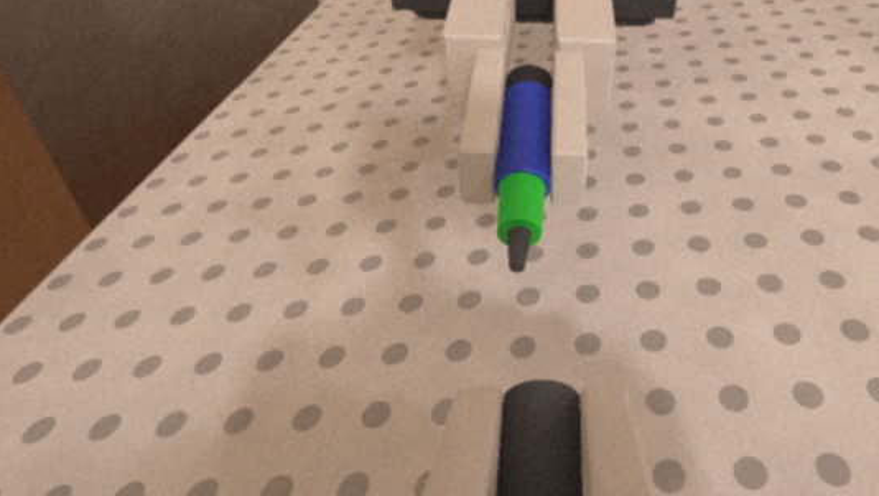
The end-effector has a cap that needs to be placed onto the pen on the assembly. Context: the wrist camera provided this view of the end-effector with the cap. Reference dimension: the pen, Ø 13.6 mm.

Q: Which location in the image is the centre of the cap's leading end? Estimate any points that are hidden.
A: (541, 399)

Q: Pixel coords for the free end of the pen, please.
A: (516, 267)

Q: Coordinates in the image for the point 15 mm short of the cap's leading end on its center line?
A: (539, 470)

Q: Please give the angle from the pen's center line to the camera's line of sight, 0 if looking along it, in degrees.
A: 55 degrees

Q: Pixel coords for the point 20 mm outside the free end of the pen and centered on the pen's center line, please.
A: (512, 341)

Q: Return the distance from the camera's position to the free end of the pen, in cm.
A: 17.1 cm

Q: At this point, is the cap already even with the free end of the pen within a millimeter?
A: no

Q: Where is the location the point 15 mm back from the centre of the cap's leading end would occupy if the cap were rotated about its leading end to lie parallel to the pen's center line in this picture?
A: (539, 471)

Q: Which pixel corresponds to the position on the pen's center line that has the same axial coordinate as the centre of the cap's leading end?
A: (509, 380)

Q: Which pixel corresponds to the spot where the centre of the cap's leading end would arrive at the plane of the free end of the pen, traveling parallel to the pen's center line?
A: (544, 287)

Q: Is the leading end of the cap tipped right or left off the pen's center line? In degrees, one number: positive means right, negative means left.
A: 0

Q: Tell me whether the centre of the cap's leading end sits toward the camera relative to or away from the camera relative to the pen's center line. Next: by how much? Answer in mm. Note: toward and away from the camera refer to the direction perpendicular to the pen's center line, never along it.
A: away, 8 mm

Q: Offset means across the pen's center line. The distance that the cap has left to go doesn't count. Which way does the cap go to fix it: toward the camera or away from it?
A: Toward the camera, 8 mm.

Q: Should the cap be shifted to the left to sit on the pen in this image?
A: Yes

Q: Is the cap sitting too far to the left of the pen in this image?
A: No
